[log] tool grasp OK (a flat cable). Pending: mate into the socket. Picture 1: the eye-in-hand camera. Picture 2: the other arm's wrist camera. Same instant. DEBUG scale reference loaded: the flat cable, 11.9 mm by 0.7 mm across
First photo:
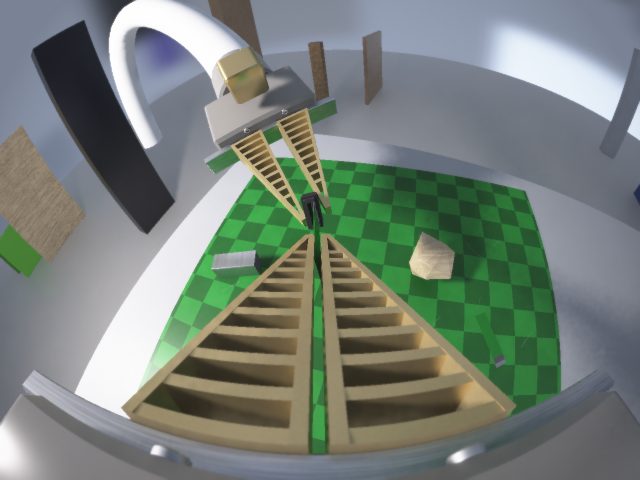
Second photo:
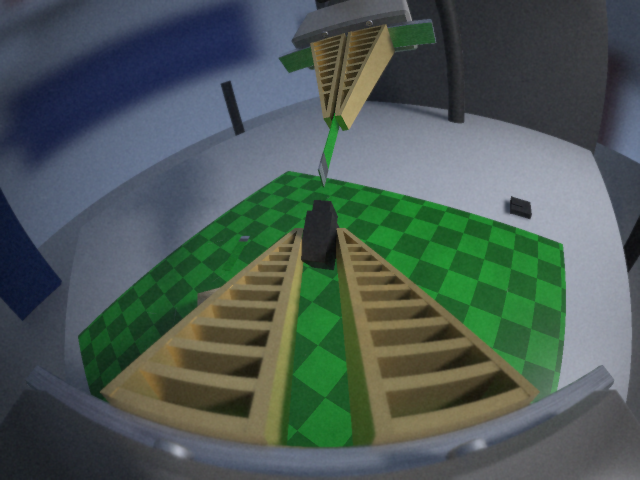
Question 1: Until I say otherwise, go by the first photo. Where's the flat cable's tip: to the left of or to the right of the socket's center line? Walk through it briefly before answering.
Tip at (316, 211), socket at (311, 214)
Gap along the axis ≈ 12.2 mm
Pushed straight in, it lands at (316, 207)
Its miss has a component of 4.8 px right
Scale that way ≈ 1.65 px/mm
Offset = 4.8 / 1.65 = 2.9 mm
Answer: right

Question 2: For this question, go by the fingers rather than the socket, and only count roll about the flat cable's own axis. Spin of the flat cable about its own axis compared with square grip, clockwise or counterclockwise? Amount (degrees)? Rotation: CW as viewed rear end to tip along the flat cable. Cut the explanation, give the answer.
counterclockwise, 13°

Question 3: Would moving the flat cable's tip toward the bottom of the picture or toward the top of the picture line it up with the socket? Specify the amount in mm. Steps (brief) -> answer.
Tip at (316, 211), socket at (311, 214)
Gap along the axis ≈ 12.2 mm
Pushed straight in, it lands at (316, 207)
Its miss has a component of 6.4 px toward the top of the picture
Scale that way ≈ 1.62 px/mm
Offset = 6.4 / 1.62 = 4.0 mm
Answer: down, 4.0 mm

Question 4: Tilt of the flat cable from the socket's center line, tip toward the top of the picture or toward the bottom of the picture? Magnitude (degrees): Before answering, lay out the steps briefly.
Tip at (316, 211)
50 mm back along its center line: (318, 262)
If it were straight, that would be at (312, 237)
The difference has a component of 26.0 px toward the bottom of the picture
At about 2.51 px/mm, that's 26.0 / 2.51 = 10.4 mm
Its rear end leans asin(10.4 / 50) = 12° that way, so its tip points toward the top of the picture
Answer: up, 12°

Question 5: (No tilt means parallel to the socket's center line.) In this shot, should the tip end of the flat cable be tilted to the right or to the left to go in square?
It should be tilted to the right.

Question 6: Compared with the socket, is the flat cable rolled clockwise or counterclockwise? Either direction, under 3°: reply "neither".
neither
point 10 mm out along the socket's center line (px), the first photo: (311, 217)
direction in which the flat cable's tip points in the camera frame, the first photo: [-0.03, -0.49, 0.87]
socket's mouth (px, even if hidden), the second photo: (326, 208)
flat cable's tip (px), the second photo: (321, 178)
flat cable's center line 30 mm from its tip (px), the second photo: (333, 133)
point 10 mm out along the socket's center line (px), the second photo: (330, 187)
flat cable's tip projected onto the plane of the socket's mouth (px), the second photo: (316, 205)
